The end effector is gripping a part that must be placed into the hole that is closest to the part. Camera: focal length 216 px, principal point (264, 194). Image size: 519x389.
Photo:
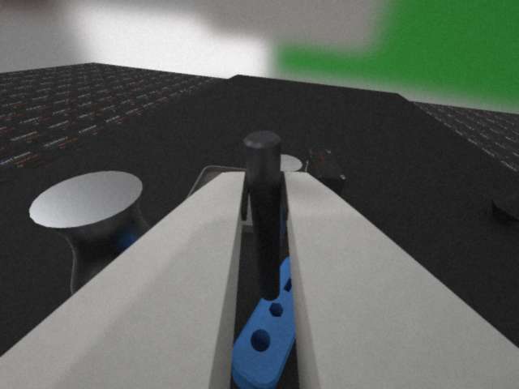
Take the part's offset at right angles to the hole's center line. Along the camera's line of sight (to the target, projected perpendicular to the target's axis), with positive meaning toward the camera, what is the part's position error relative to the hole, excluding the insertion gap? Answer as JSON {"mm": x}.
{"mm": -5.0}
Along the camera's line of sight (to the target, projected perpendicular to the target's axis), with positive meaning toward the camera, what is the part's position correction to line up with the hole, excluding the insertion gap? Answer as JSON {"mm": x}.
{"mm": 5.0}
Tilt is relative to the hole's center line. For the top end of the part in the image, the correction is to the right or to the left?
right
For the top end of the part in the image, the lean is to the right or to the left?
left
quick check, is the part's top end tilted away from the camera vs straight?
no
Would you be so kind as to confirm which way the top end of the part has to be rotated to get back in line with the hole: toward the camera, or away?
Away
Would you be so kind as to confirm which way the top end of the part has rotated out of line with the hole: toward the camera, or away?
Toward
